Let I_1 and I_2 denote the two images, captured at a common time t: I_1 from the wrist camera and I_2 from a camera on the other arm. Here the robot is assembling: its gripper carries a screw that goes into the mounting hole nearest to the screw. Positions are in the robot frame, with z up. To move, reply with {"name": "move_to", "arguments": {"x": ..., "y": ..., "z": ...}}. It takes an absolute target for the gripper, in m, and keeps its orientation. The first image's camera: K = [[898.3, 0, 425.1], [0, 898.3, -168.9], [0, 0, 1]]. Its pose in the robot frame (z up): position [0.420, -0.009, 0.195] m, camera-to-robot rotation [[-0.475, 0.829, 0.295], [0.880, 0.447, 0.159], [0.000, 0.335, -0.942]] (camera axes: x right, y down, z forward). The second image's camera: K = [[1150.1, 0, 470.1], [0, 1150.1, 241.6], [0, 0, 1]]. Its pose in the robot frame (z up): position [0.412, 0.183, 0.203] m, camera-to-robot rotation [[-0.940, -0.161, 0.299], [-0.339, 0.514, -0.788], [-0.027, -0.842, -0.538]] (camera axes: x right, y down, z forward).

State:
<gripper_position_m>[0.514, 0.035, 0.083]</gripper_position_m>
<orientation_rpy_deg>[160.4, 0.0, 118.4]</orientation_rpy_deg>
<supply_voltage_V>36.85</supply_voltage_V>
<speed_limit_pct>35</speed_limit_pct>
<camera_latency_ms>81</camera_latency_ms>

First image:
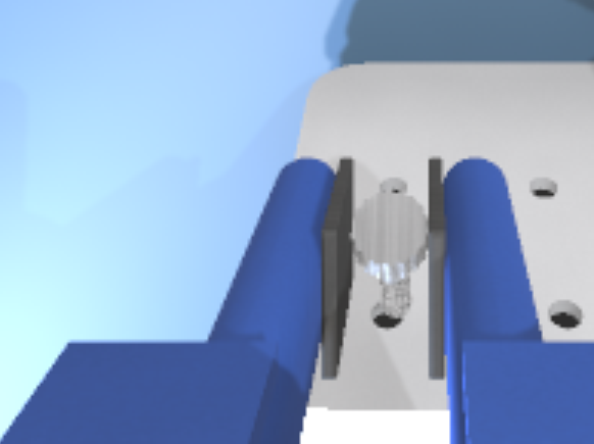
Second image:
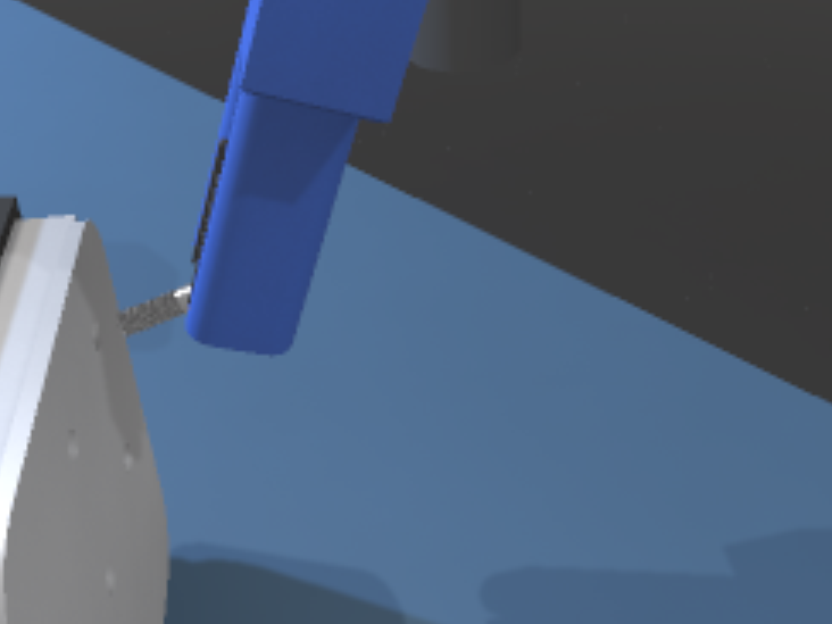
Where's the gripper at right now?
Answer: [0.514, 0.035, 0.083]
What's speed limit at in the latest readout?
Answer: 35%
